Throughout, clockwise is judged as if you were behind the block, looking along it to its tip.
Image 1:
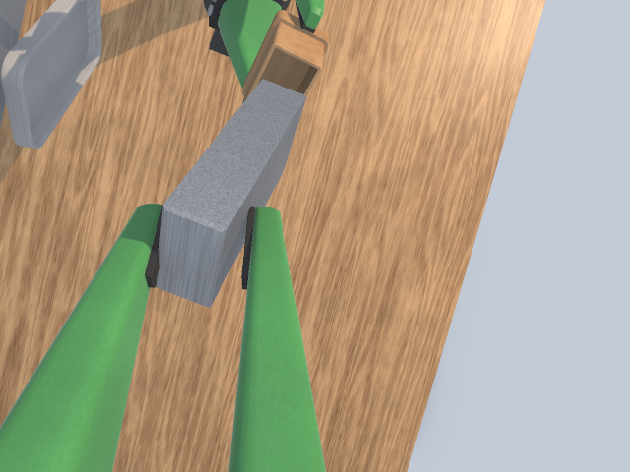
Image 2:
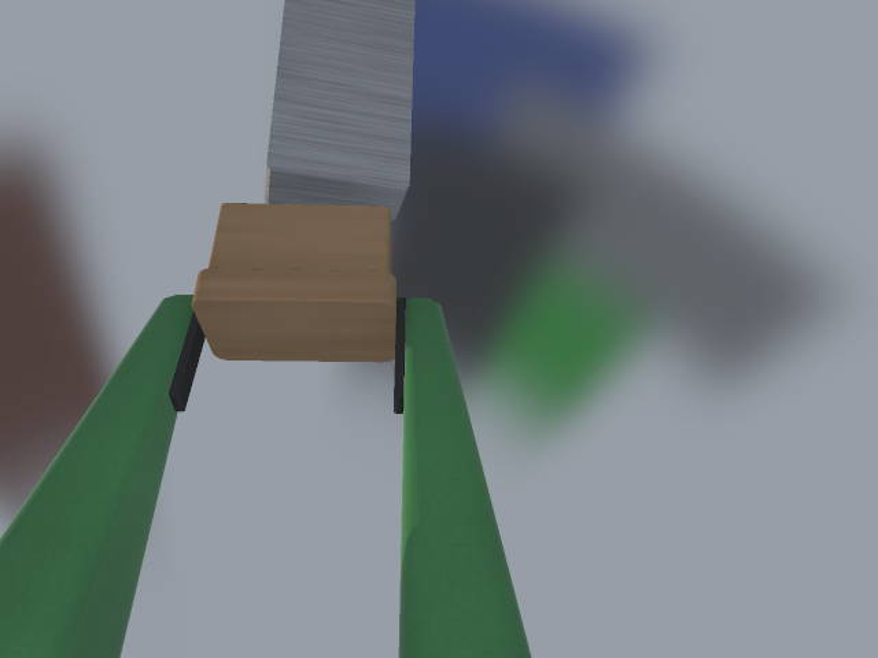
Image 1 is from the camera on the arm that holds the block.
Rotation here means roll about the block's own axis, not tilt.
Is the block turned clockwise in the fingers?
Yes
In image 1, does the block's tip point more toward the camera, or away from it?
Away
